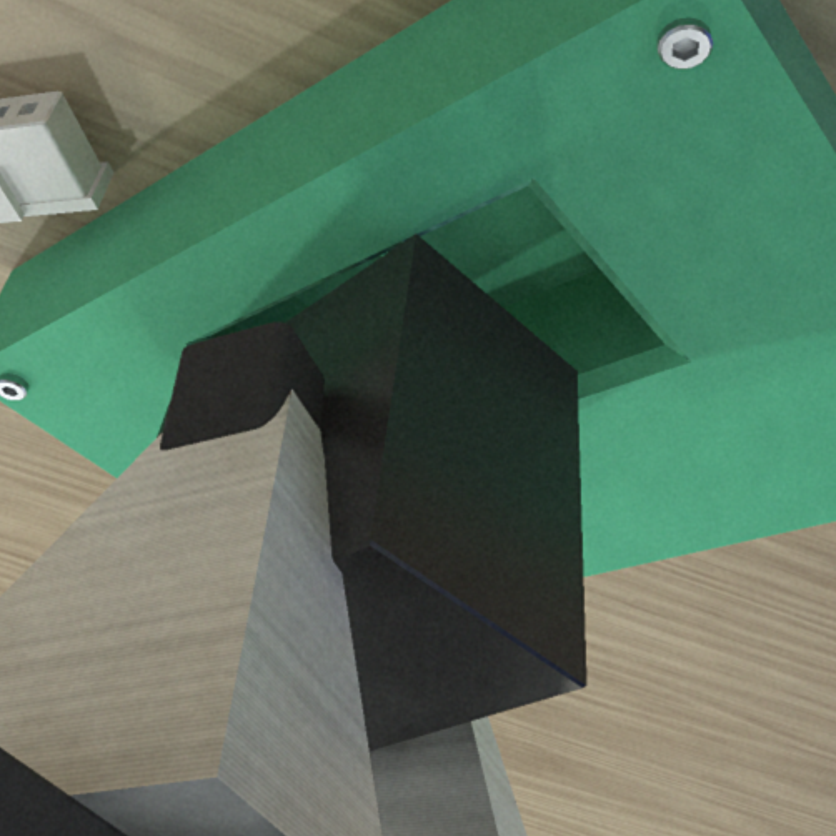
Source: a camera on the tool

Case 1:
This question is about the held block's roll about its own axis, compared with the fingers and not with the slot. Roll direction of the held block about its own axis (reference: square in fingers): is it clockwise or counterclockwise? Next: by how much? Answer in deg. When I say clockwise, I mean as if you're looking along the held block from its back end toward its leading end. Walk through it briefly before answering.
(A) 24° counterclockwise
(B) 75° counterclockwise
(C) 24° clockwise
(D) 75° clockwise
Across its leading end, its midline runs from [280, 324] to [436, 441]
Square in the fingers, that would run from [317, 309] to [400, 452]
So it's rolled about 24° counterclockwise
Answer: A
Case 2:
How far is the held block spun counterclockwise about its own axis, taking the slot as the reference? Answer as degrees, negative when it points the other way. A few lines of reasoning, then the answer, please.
Across its leading end, its midline runs from [280, 324] to [436, 441]
Matched to the slot, that would run from [290, 318] to [425, 446]
So it's rolled about 8° counterclockwise
Answer: 8
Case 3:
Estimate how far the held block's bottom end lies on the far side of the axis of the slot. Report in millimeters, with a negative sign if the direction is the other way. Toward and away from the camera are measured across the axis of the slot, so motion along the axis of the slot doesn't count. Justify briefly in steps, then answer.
Leading end at [361, 385], slot at [426, 352]
Gap along the axis ≈ 3.0 mm
Pushed straight in, it lands at [364, 365]
Its miss has a component of 21.8 px away from the camera
Scale that way ≈ 5.07 px/mm
Offset = 21.8 / 5.07 = 4.3 mm
Answer: 4.3
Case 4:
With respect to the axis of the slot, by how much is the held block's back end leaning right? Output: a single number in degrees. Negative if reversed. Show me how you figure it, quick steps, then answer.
Leading end at [361, 385]
20 mm back along its center line: [336, 525]
If it were straight, that would be at [337, 533]
The difference has a component of 2.1 px left
At about 9.26 px/mm, that's 2.1 / 9.26 = 0.2 mm
Its back end leans asin(0.2 / 20) = 1° that way, so its leading end points right
Answer: -1
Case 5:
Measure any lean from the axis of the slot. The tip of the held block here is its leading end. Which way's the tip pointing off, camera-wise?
Away from the camera.
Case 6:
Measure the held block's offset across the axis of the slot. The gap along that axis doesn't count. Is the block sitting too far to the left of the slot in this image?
Yes
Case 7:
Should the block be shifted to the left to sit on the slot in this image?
No
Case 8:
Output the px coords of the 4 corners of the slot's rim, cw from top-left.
[207, 347], [527, 198], [666, 358], [353, 463]
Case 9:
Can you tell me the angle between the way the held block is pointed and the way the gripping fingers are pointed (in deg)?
6°
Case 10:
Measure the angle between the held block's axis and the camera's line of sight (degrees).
49°
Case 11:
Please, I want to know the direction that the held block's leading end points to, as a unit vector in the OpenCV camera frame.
[0.15, -0.65, 0.74]
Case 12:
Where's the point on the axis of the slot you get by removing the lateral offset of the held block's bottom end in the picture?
[424, 372]
